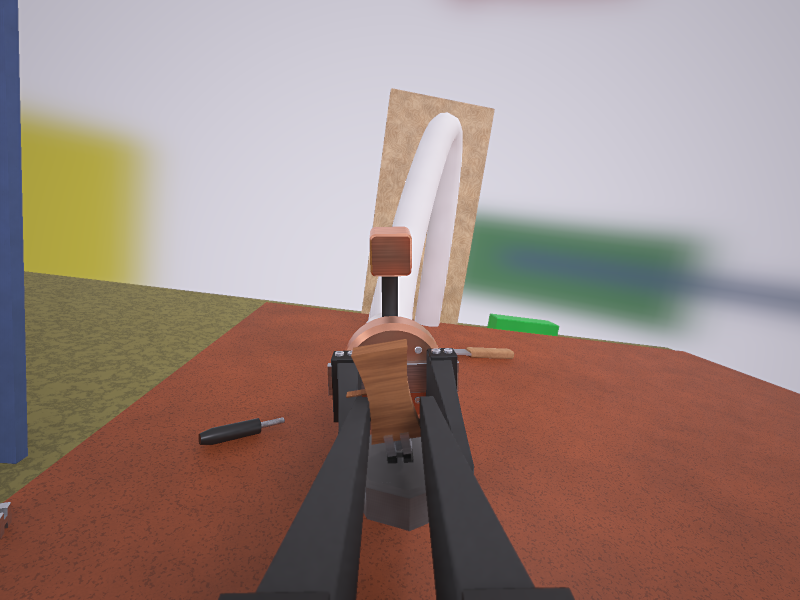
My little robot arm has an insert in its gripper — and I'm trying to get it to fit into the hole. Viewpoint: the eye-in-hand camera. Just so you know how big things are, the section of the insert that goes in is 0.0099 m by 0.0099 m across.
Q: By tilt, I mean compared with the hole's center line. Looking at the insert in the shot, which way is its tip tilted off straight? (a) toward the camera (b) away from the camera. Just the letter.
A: b
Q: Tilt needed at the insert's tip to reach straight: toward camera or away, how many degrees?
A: Toward, 2°
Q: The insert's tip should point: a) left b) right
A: a
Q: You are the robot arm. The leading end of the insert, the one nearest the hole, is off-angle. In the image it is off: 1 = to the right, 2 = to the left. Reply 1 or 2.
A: 1
